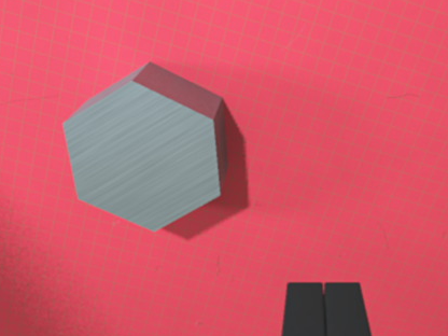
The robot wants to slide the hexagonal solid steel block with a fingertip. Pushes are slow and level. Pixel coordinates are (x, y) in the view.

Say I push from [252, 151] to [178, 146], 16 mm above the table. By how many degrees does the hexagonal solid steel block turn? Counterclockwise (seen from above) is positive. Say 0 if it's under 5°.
0
